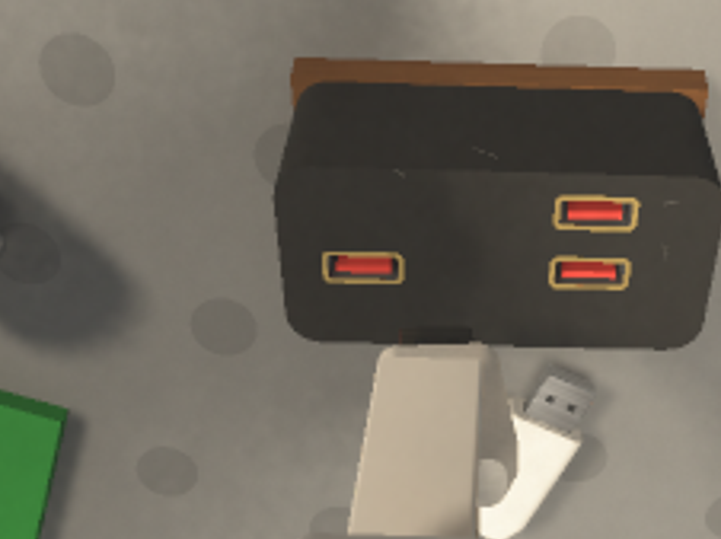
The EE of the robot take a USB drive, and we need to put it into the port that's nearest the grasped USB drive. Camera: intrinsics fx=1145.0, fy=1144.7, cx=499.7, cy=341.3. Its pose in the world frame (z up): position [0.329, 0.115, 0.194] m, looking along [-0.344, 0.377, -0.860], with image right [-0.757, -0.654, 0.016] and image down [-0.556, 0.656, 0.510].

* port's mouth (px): (362, 267)
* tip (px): (435, 338)
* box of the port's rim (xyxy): [326, 255, 398, 280]
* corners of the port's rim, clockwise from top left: (326, 255), (398, 257), (398, 280), (328, 278)
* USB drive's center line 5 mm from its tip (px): (436, 351)
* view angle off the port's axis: 37 degrees
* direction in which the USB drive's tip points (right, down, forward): [-0.10, -0.42, 0.90]
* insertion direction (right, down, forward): [-0.01, -0.64, 0.76]
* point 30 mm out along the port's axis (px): (347, 379)
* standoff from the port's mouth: 20.1 mm
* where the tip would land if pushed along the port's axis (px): (438, 266)
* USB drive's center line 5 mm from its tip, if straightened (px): (434, 358)
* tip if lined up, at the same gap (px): (353, 339)
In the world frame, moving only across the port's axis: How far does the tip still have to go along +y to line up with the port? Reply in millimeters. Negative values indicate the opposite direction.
9.0
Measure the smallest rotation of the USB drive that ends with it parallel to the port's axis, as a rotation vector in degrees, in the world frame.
[-15, -6, -1]
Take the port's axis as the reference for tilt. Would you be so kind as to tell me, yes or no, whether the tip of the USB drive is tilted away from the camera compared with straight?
Yes
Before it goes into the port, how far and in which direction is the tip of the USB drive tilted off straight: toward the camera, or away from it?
16° away from the camera
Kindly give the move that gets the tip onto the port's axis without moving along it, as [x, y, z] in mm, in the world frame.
[10.2, 9.0, -0.1]
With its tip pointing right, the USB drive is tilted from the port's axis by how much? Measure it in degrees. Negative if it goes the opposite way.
-3
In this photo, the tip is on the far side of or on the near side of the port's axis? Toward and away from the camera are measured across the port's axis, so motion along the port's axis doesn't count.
near side
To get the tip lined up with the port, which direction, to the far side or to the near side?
far side
